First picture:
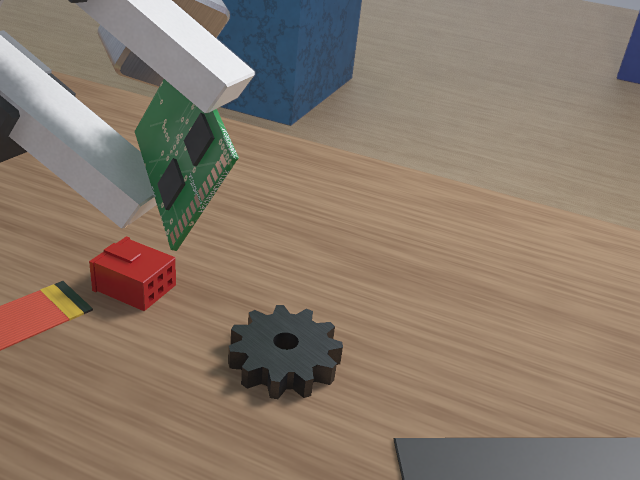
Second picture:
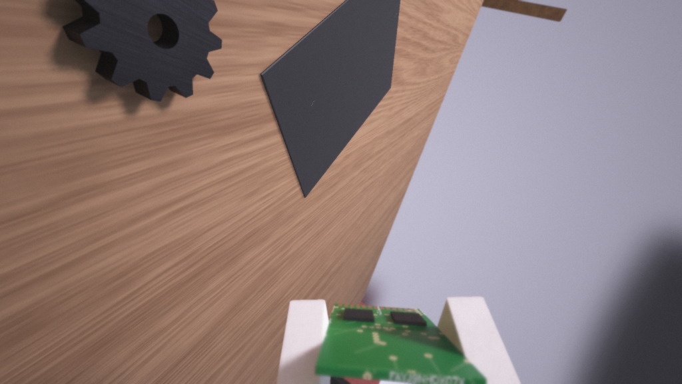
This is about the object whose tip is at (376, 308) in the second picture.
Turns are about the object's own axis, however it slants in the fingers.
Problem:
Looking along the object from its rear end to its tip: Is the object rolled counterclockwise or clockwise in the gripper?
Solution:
Clockwise
